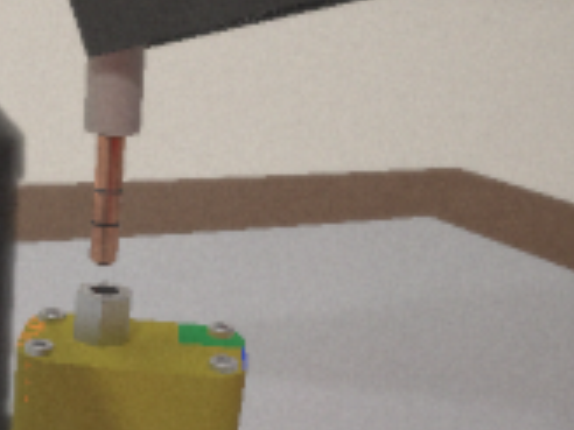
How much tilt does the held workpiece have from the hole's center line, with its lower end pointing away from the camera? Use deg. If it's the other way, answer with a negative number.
0.0

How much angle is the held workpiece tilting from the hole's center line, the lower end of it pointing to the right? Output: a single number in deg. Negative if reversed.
0.0

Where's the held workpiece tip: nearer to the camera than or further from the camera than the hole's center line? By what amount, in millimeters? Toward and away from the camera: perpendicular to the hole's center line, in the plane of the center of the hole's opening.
Can't tell exactly from this view: probably between 5.0 mm nearer and 6.0 mm further. I'd look again from closer, or from another side.
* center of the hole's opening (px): (104, 290)
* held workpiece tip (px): (103, 262)
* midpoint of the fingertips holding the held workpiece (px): (102, 24)
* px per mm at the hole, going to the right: 4.4
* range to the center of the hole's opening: 23.4 cm
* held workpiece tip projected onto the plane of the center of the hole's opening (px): (101, 289)
